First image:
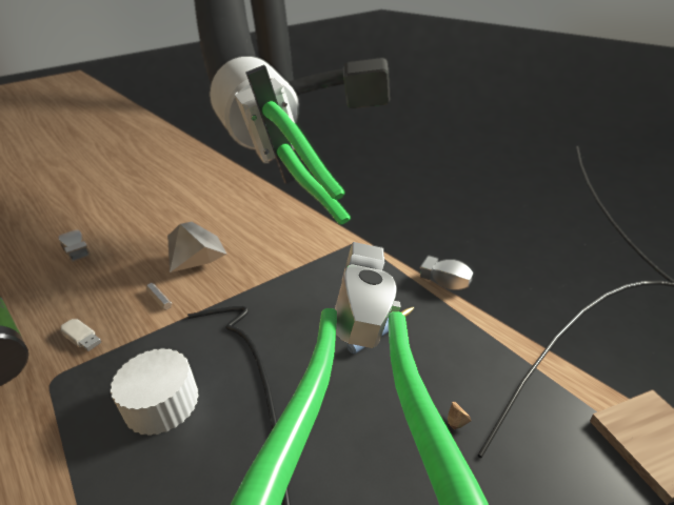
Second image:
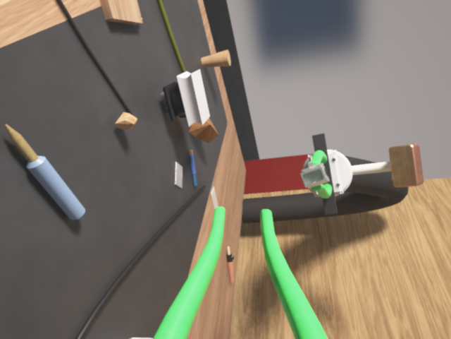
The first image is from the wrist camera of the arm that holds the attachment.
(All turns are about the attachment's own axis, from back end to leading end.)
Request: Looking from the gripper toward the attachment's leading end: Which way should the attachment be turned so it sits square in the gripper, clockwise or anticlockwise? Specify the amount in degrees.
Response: Anticlockwise, 10.8°
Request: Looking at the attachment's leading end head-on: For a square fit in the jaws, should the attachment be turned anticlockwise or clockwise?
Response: Clockwise
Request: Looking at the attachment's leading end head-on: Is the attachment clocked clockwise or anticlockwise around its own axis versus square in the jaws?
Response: Anticlockwise
